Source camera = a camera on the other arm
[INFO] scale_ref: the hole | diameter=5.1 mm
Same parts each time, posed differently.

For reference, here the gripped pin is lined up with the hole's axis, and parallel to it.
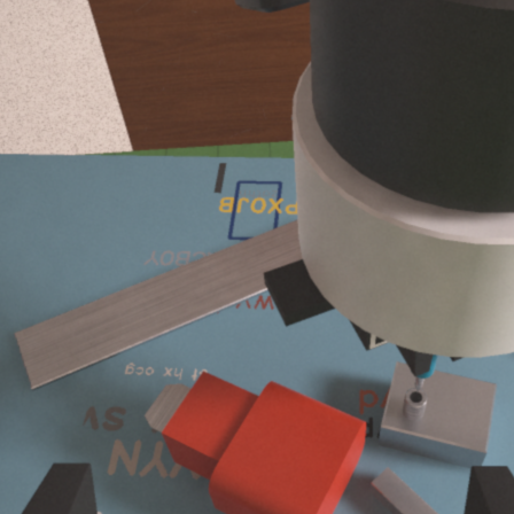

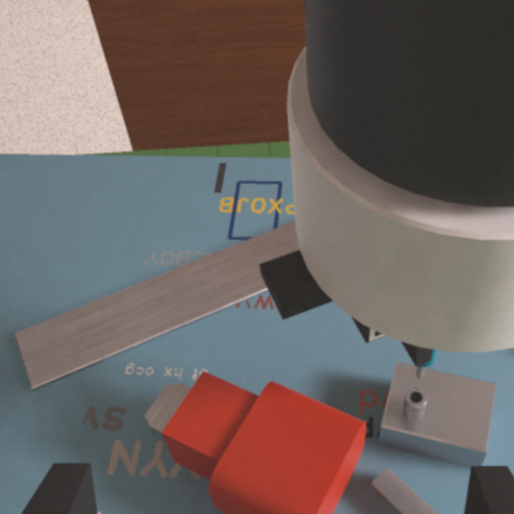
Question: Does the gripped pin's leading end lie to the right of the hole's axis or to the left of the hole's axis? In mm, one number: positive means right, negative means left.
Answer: -0.4
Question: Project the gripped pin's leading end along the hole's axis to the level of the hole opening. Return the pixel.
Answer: (415, 393)
